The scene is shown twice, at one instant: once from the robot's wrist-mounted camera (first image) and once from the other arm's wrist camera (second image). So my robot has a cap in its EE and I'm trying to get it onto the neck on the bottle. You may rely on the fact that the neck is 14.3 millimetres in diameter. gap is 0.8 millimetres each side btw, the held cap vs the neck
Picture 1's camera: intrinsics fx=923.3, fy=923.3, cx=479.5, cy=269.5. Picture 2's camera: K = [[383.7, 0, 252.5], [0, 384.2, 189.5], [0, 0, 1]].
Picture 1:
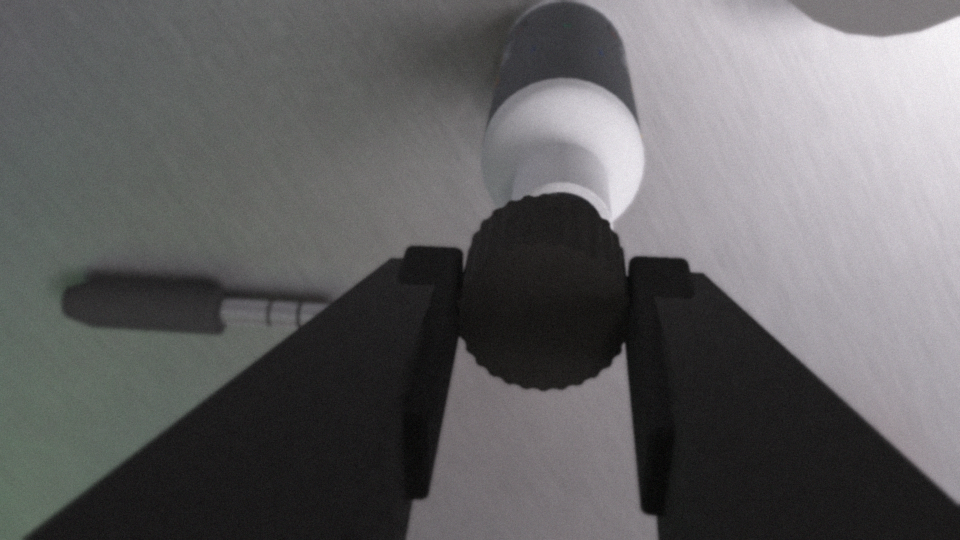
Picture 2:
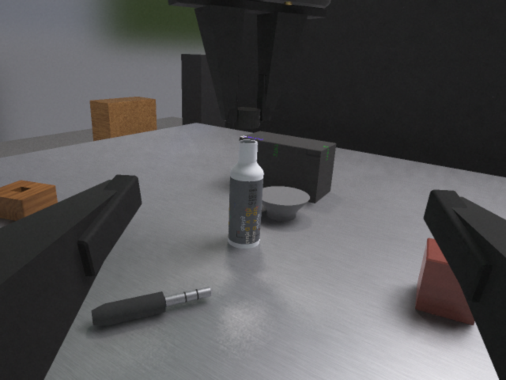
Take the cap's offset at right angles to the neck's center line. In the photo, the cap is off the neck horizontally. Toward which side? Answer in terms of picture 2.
The left side
